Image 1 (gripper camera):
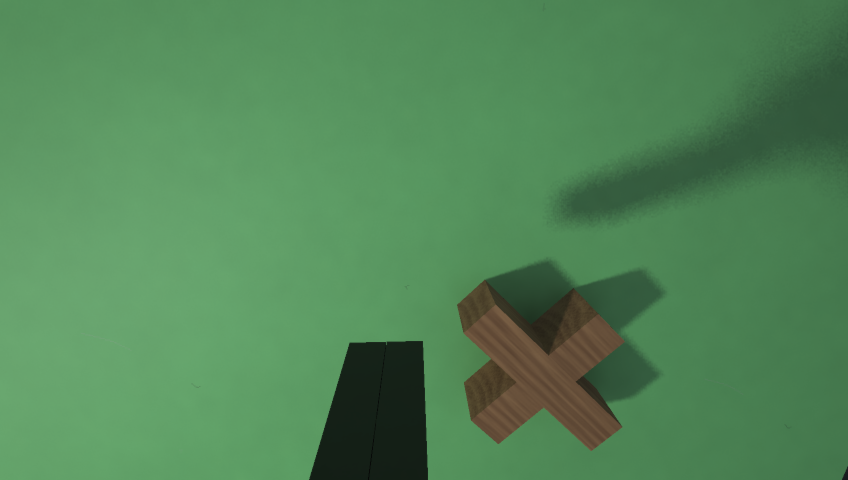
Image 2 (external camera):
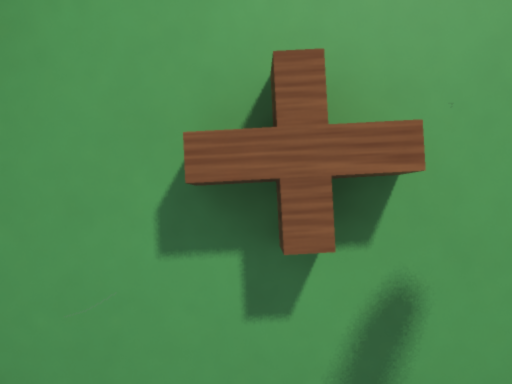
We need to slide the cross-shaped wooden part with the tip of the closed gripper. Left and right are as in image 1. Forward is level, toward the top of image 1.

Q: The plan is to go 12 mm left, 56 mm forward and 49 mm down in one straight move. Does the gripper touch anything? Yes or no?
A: No
